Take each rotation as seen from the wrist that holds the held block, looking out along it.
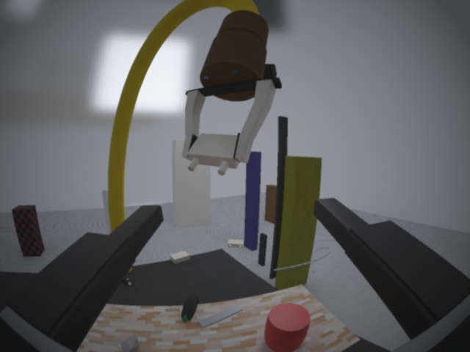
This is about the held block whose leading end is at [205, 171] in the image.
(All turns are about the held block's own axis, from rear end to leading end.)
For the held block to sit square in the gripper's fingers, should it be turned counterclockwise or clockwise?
Clockwise
